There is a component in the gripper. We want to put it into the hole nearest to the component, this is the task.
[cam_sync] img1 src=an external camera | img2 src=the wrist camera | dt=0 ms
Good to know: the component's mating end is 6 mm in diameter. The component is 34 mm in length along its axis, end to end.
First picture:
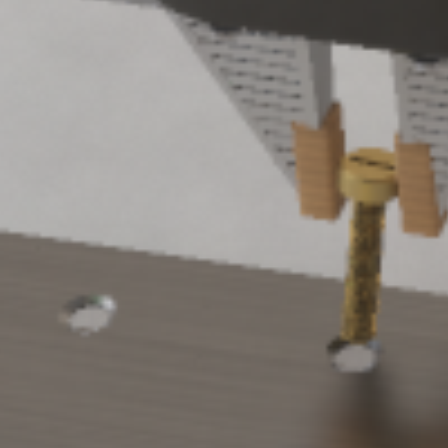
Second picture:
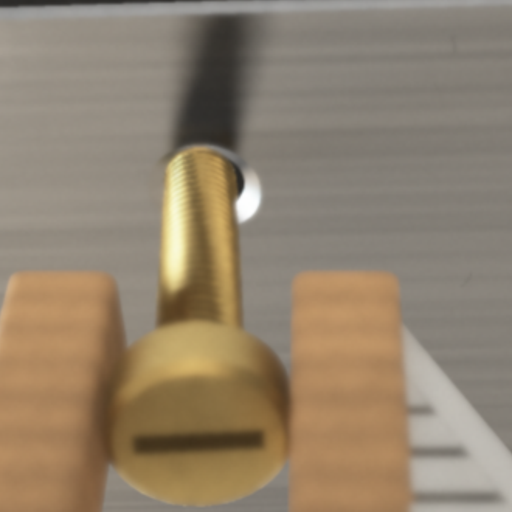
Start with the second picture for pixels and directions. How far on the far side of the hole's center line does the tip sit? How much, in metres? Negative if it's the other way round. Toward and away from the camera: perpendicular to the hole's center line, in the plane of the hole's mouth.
-0.003

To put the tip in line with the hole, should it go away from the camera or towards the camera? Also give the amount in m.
Away, 0.003 m

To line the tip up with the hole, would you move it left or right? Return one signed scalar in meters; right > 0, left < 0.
0.000

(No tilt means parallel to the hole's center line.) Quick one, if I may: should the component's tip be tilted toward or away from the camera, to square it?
Toward

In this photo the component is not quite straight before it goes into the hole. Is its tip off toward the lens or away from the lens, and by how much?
Away from the lens, 12°

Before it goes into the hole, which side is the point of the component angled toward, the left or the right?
It's angled toward the left.

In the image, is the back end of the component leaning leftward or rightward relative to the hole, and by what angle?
Rightward, 3°

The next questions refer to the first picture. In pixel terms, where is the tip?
[358, 334]

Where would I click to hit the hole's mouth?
[353, 352]

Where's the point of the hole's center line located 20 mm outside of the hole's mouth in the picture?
[345, 263]

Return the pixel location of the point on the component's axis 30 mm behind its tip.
[370, 182]

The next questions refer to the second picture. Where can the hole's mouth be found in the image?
[204, 189]

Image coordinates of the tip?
[200, 177]

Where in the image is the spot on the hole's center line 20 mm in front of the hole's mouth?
[186, 363]

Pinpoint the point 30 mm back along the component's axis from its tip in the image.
[199, 402]

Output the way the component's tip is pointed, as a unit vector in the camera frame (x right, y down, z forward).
[-0.08, -0.56, 0.82]

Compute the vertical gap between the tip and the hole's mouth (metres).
0.002 m

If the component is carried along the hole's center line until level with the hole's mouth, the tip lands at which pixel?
[201, 165]

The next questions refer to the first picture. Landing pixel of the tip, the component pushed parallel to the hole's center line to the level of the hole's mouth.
[358, 341]

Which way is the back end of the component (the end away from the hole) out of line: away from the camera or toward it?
Away from the camera

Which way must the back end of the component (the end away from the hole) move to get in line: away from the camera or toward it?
Toward it
